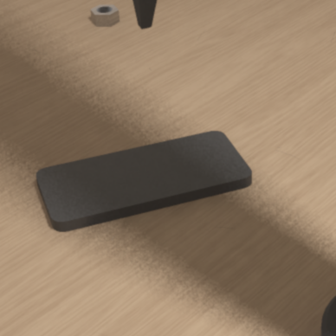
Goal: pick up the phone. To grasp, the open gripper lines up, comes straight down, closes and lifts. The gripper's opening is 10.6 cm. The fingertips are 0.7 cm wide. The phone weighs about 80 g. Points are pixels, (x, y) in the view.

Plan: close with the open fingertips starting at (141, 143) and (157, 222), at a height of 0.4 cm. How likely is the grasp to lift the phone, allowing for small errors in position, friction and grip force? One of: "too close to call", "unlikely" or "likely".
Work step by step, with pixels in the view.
Way in: clear.
The fingers overlap it by 0.5 cm from their tips.
Width at the pads: 7.4 cm
Once gripped, the pads press on it about 10° from head-on.
Weight: about 80 g
Center of mass: (144, 177), 0.3 cm horizontally from the middle of where it's gripped
The pads can hold that.
Answer: likely
